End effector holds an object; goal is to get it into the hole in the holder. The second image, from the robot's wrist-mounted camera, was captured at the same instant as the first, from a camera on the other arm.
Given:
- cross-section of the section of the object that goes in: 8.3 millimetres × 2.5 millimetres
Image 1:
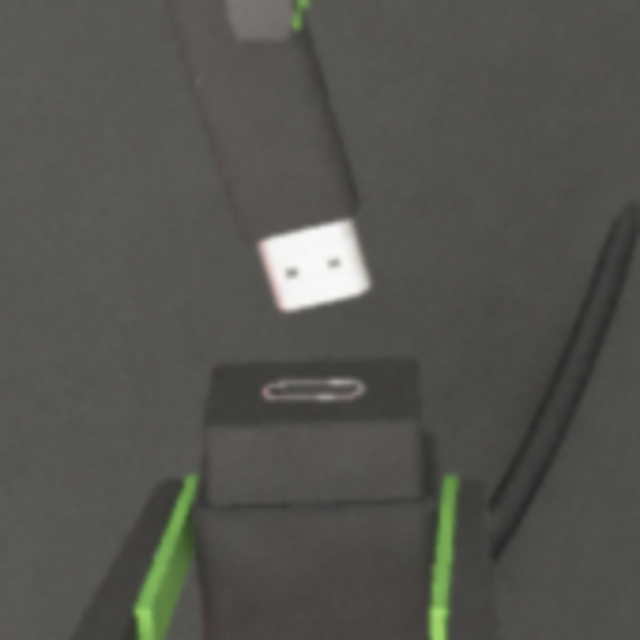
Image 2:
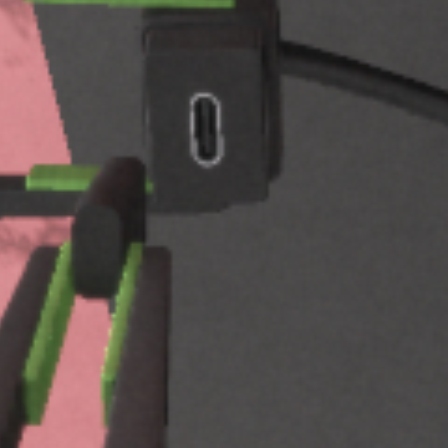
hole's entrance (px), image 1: (313, 390)
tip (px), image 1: (325, 297)
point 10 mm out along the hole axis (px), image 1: (307, 291)
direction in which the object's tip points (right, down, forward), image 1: [0.23, 0.86, 0.46]
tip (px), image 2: (131, 190)
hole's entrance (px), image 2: (205, 129)
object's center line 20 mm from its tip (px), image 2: (110, 228)
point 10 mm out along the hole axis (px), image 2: (200, 163)
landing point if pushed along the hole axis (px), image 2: (142, 146)
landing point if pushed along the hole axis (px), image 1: (332, 427)
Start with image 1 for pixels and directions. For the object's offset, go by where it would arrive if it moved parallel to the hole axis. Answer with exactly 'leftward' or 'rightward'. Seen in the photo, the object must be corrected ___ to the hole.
leftward
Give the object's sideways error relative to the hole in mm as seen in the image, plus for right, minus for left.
+2 mm
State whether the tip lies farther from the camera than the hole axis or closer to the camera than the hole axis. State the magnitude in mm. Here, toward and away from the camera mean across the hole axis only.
8 mm closer
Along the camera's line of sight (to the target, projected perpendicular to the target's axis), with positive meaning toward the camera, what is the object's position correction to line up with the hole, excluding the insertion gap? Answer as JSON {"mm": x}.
{"mm": -8}
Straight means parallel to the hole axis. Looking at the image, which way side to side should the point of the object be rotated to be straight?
Left
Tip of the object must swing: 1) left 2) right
1
